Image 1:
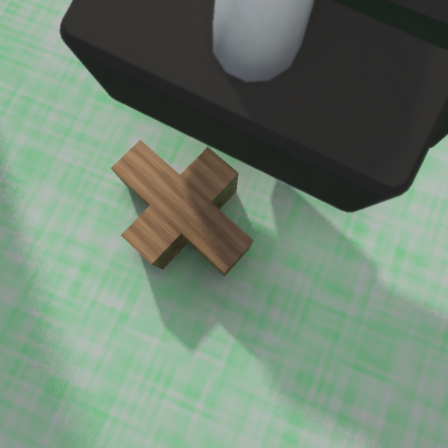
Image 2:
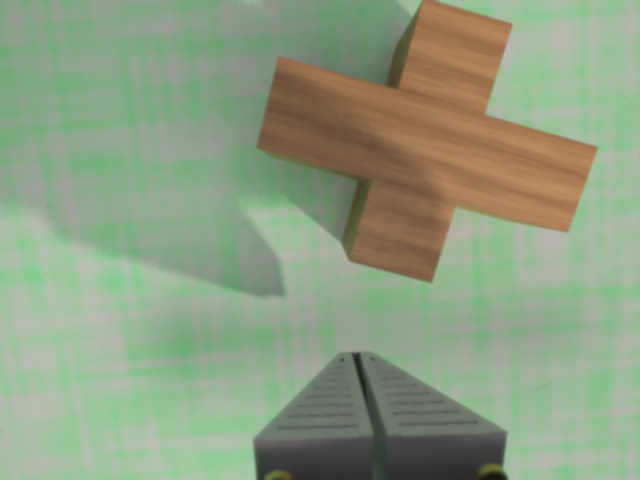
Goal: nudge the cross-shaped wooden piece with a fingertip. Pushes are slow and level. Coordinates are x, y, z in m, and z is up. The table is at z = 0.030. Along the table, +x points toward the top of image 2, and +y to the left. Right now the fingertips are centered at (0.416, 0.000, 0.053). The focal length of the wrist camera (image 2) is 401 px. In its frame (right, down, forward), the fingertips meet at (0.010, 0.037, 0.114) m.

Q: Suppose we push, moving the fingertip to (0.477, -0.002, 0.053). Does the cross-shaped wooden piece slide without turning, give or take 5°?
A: No

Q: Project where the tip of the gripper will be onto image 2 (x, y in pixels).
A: (367, 149)

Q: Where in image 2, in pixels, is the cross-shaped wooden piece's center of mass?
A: (412, 152)
